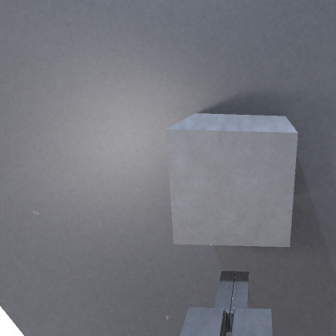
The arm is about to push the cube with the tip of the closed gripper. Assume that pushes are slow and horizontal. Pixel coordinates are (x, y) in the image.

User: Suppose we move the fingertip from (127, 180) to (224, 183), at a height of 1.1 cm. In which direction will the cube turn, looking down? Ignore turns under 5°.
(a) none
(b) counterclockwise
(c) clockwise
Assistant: b
